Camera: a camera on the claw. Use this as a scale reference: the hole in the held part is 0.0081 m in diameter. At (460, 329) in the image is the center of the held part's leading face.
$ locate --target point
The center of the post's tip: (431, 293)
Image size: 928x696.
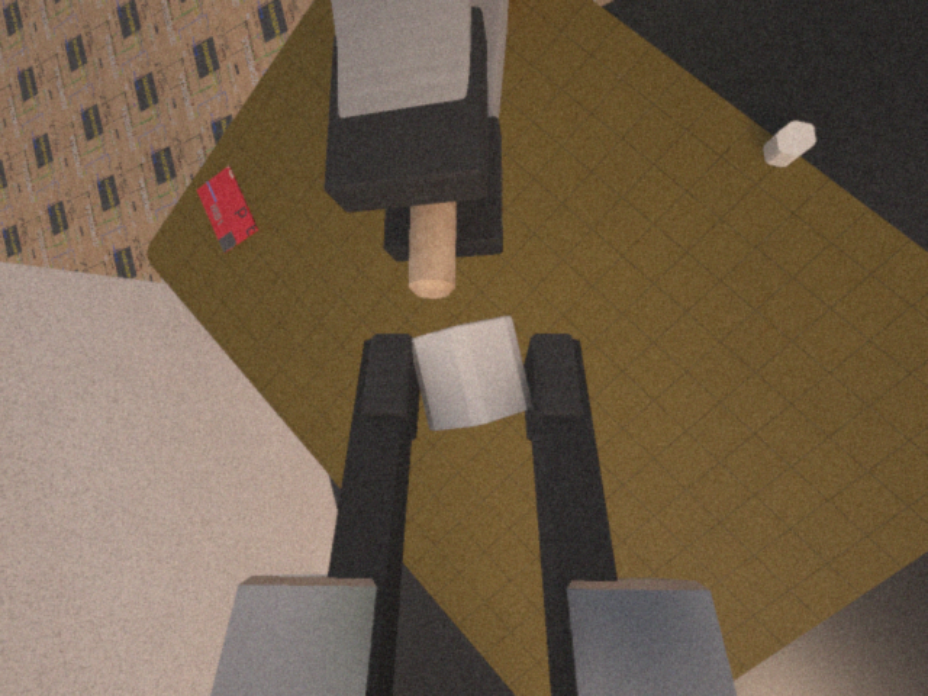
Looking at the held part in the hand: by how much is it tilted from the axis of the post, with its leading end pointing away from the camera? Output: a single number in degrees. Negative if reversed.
-7
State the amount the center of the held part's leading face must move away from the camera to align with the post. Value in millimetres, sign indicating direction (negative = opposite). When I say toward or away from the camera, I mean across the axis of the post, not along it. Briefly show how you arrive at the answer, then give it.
Leading end at (460, 329), post at (431, 293)
Gap along the axis ≈ 4.4 mm
Pushed straight on, it lands at (460, 306)
Its miss has a component of 11.7 px further from the camera
Scale that way ≈ 1.54 px/mm
Offset = 11.7 / 1.54 = 7.6 mm
Answer: -7.6
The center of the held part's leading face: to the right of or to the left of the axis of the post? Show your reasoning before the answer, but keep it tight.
Leading end at (460, 329), post at (431, 293)
Gap along the axis ≈ 4.4 mm
Pushed straight on, it lands at (460, 306)
Its miss has a component of 29.0 px to the right
Scale that way ≈ 5.66 px/mm
Offset = 29.0 / 5.66 = 5.1 mm
Answer: right
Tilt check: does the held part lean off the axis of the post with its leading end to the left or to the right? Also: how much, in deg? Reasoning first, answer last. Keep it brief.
Leading end at (460, 329)
10 mm back along its center line: (473, 382)
If it were straight, that would be at (460, 383)
The difference has a component of 13.0 px to the right
At about 5.46 px/mm, that's 13.0 / 5.46 = 2.4 mm
Its tail end leans asin(2.4 / 10) = 14° that way, so its leading end points to the left
Answer: 14° left
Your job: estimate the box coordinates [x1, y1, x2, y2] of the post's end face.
[415, 289, 448, 298]
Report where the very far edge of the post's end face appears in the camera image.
(432, 298)
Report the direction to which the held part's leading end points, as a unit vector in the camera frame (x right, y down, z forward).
[-0.23, -0.97, 0.02]
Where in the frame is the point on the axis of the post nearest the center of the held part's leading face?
(431, 319)
